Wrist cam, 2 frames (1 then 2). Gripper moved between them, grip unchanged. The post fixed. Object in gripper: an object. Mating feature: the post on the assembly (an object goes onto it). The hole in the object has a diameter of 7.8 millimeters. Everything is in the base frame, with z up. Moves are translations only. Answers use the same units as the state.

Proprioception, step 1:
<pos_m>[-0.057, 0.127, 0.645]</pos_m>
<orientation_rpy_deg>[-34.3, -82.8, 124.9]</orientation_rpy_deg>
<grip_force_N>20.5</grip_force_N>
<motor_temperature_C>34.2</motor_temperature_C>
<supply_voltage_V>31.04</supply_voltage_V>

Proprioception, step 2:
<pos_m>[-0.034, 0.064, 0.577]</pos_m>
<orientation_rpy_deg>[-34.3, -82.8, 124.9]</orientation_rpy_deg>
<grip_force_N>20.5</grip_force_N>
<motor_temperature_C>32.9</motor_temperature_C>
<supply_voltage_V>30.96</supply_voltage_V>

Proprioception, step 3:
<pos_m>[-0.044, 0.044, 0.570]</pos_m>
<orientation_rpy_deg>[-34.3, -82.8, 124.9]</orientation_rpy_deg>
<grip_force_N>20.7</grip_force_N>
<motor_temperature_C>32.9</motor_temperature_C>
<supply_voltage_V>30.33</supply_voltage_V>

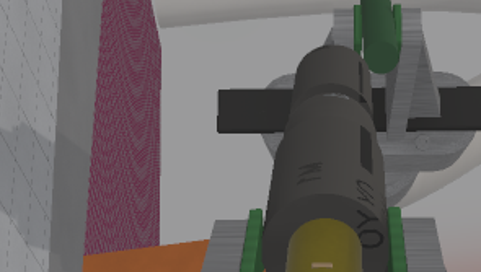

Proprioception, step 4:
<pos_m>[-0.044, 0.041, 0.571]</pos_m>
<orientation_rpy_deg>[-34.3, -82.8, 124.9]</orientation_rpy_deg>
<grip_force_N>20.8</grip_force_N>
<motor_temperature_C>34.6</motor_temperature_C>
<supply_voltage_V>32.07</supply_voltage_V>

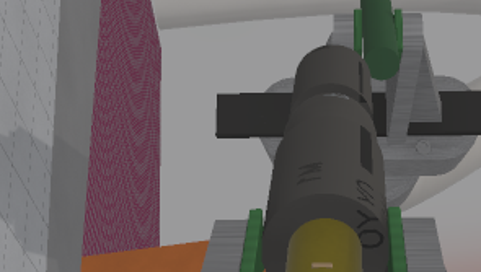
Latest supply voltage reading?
32.07 V
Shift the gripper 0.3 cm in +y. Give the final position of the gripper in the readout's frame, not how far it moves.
[-0.044, 0.044, 0.571]
